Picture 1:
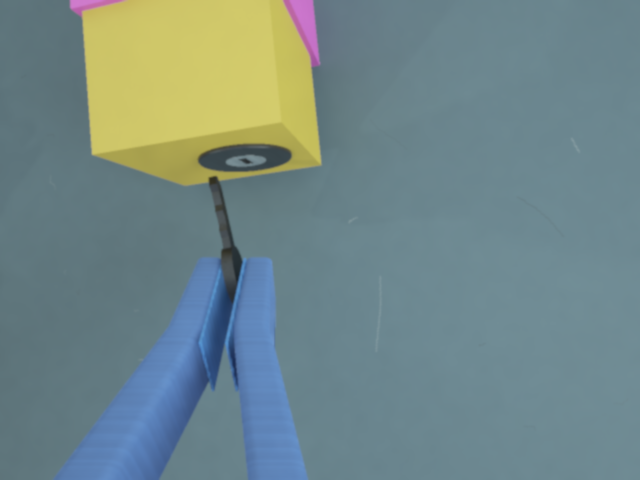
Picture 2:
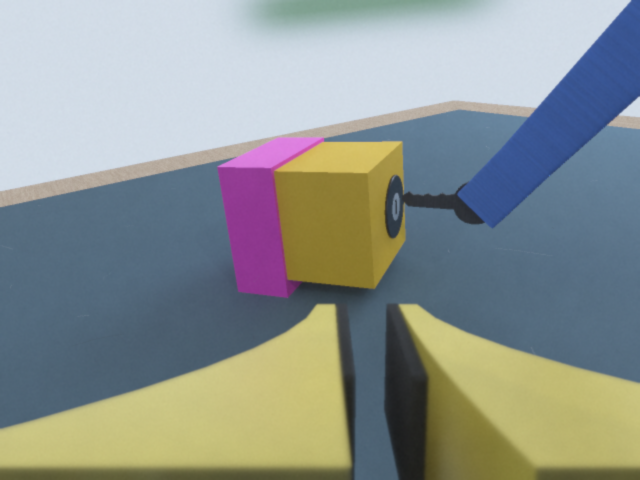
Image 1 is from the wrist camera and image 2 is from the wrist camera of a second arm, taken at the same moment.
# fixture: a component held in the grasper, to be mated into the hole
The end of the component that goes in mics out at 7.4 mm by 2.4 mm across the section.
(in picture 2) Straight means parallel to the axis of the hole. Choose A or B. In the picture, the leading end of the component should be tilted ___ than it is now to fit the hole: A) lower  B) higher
A
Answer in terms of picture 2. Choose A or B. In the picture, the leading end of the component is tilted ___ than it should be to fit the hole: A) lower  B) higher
B
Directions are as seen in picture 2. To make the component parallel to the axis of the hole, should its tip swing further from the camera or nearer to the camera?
further
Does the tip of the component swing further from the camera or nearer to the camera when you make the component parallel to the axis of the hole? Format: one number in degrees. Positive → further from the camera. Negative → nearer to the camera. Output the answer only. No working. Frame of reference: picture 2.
7
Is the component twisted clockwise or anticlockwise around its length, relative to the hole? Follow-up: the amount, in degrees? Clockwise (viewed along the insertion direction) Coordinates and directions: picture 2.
clockwise, 11 degrees
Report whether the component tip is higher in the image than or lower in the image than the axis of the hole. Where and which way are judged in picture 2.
higher
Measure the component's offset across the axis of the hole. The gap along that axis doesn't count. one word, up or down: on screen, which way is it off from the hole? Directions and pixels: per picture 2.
up
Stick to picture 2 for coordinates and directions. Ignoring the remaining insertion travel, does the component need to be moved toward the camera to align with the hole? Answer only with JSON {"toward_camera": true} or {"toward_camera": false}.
{"toward_camera": false}
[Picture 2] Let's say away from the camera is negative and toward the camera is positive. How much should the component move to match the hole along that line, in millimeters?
-11 mm
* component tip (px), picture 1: (213, 177)
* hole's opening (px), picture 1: (246, 161)
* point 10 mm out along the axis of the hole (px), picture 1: (248, 190)
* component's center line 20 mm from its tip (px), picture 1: (226, 237)
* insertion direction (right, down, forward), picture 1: [-0.10, -0.99, 0.07]
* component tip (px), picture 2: (402, 197)
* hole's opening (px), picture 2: (396, 206)
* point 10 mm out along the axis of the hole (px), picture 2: (416, 207)
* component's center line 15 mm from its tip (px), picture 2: (435, 199)
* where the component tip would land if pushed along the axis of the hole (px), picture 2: (390, 197)
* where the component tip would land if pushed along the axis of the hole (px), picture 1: (211, 159)
